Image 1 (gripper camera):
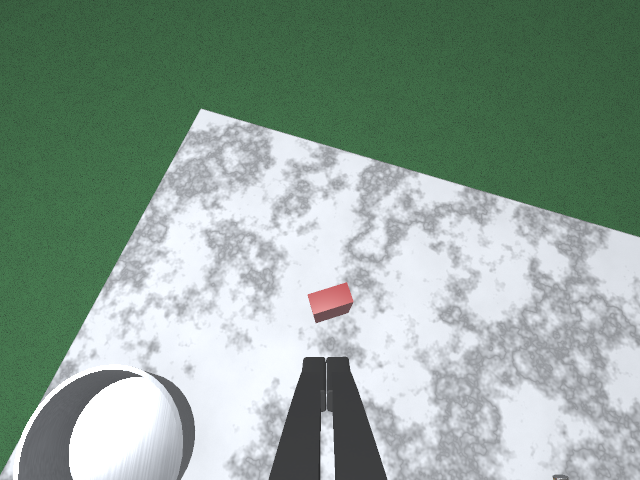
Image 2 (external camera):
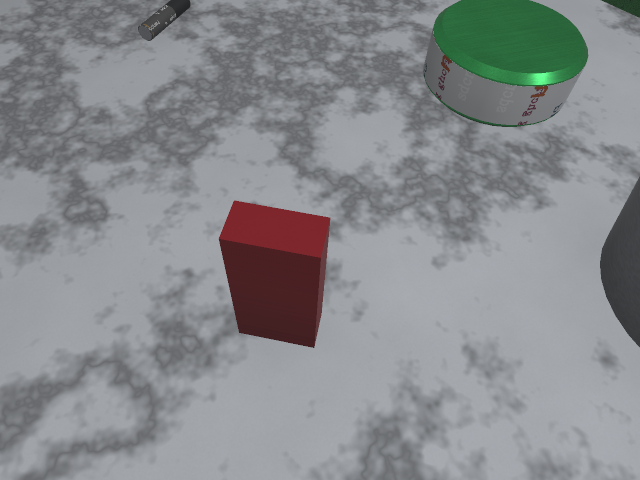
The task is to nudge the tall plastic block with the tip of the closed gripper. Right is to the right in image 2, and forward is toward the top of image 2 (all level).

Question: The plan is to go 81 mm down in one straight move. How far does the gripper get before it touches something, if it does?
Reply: All the way
